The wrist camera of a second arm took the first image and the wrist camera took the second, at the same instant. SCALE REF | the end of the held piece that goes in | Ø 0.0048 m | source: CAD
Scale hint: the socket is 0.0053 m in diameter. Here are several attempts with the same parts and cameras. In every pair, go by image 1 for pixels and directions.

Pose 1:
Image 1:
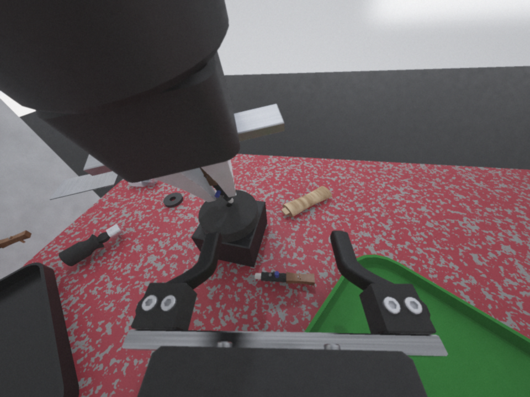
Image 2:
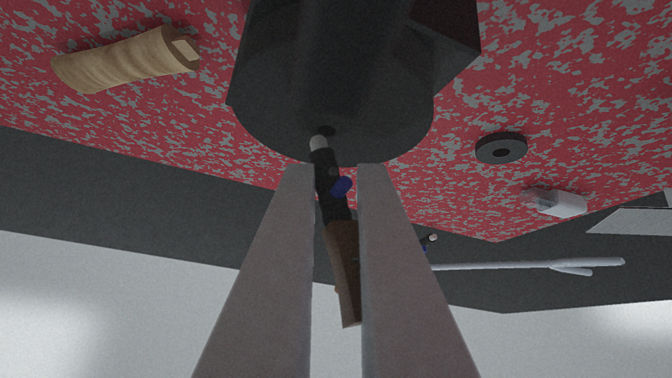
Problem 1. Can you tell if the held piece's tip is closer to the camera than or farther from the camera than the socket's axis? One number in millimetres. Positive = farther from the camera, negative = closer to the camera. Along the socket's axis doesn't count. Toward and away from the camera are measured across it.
2.0
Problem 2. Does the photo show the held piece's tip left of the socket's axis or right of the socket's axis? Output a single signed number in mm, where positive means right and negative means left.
2.8
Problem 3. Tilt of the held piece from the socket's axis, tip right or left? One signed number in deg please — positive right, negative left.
18
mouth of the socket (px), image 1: (229, 204)
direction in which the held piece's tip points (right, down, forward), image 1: [0.37, 0.60, 0.71]

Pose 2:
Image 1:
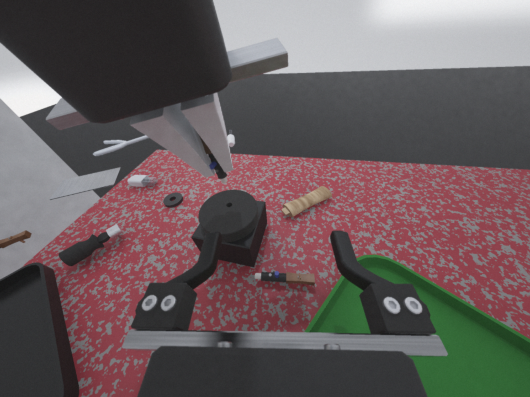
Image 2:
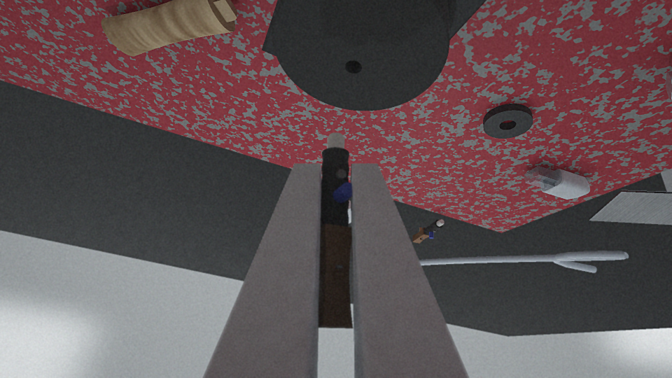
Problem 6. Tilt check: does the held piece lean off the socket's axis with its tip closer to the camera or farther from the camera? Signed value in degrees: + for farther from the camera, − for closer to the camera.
-7
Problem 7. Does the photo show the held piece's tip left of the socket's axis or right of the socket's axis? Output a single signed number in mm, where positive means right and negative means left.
1.9
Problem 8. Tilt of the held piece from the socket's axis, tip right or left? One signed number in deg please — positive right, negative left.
5
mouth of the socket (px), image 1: (229, 204)
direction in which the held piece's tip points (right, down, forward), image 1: [0.19, 0.75, 0.63]
